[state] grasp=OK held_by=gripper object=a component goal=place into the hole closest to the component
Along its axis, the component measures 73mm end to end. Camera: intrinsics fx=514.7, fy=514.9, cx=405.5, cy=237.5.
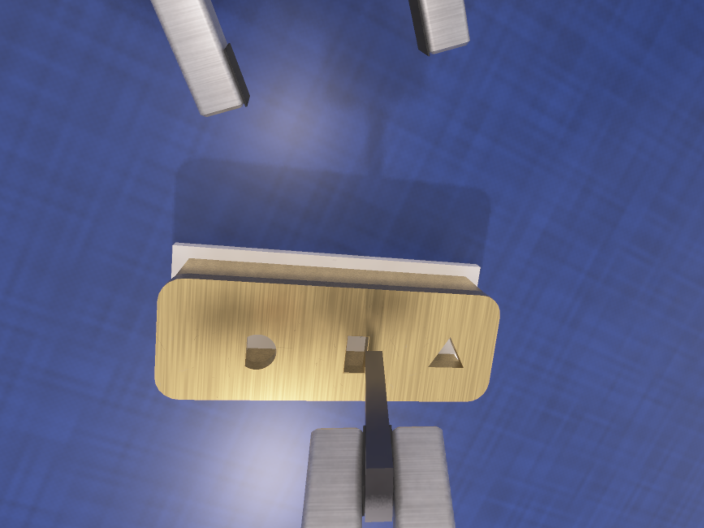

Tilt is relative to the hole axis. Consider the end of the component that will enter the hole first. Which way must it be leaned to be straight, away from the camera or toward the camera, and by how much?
Toward the camera, 6°
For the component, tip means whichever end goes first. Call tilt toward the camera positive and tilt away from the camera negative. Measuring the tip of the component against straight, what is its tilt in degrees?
-6°
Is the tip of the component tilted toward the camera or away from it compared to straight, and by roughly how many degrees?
Away from the camera, 6°
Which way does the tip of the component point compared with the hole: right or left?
Right
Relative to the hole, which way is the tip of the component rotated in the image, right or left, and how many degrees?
Right, 6 degrees
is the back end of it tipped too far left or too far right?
left
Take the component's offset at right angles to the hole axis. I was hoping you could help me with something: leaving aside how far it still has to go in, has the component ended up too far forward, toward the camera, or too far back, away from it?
back
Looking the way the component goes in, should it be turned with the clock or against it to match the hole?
With it
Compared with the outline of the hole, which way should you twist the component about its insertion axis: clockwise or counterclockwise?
Twist it clockwise.
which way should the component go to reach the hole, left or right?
left
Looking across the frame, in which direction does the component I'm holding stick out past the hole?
To the right.
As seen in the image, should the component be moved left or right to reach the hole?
Left
